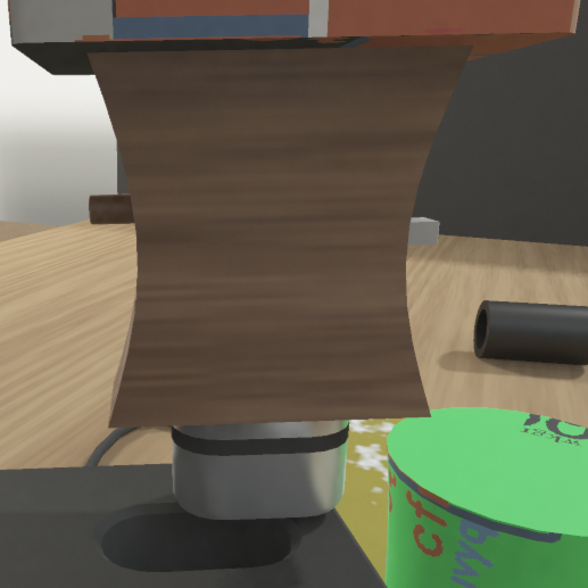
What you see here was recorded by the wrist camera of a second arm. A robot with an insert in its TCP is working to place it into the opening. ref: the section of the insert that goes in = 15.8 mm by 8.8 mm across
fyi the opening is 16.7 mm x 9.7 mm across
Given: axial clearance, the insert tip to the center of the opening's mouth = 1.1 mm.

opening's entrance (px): [197, 532]
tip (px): [257, 495]
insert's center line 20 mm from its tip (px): [262, 282]
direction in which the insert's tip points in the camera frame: [0.02, 0.94, 0.34]
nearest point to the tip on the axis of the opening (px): [197, 522]
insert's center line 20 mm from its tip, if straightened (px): [270, 282]

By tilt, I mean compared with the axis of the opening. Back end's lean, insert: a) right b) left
b

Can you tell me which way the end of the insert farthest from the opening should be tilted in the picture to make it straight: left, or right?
Right

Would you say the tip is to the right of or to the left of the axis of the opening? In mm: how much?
right, 5.2 mm

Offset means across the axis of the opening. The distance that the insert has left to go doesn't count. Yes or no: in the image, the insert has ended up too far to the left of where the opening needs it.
No

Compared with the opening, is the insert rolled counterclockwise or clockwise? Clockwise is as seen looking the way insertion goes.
clockwise

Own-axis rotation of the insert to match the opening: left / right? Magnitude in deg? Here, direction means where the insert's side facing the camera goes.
right, 4 degrees

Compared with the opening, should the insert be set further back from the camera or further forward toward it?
Further forward

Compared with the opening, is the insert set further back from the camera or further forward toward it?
Further back

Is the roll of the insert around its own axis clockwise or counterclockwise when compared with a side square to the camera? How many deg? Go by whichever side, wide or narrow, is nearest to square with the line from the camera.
counterclockwise, 9 degrees

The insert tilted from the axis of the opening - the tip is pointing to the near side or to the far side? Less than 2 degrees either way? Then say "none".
none
